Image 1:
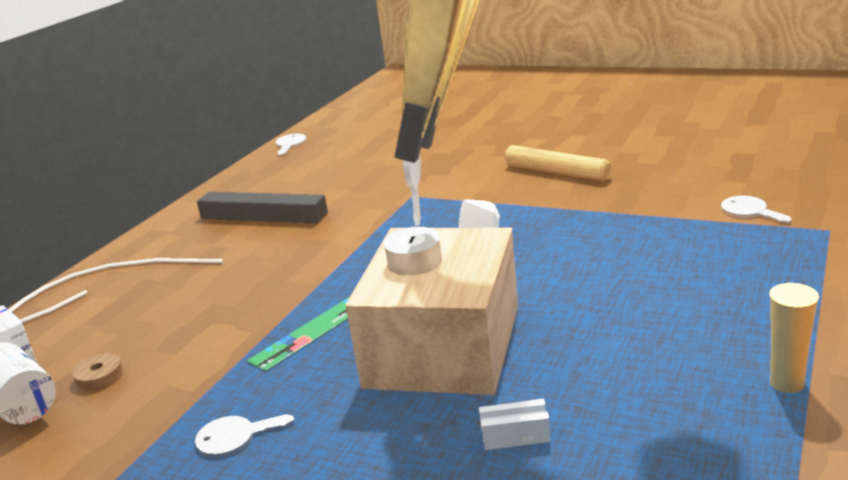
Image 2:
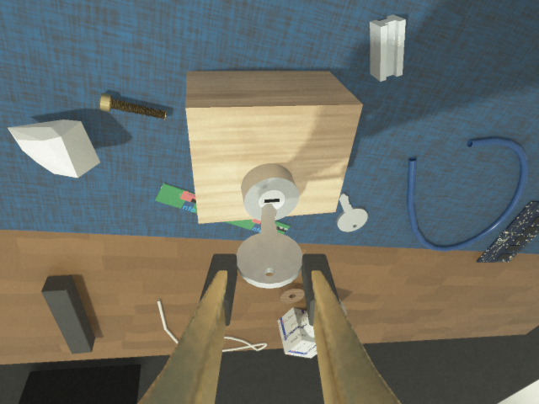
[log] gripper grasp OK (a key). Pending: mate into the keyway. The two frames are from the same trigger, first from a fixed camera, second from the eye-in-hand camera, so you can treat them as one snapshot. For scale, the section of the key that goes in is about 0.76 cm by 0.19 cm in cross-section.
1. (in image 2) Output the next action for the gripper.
Swing the key's back end 11 deg right and 3 deg away from the camera, pivoting on its tip. Twist it 3 deg clockwise, as seen from its back end. Shift the key 1.8 mm right and 3.9 mm away from the camera. Then guide it straight in.
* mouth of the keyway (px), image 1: (411,239)
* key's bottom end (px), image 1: (417,225)
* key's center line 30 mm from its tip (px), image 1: (412,167)
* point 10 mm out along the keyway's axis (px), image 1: (409,222)
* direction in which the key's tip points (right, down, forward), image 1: [0.08, 0.96, 0.27]
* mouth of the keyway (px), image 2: (271,200)
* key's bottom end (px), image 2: (269,204)
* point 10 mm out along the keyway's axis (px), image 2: (275,213)
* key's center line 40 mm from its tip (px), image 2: (269,271)
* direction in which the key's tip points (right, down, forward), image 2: [0.00, -0.64, 0.77]
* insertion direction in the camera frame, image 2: [-0.19, -0.63, 0.75]
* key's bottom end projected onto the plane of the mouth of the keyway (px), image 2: (266,196)
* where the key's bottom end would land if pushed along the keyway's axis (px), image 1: (419,237)

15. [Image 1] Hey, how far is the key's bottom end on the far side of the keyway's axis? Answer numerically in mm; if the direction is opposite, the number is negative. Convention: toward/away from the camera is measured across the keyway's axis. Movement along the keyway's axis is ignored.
1.7
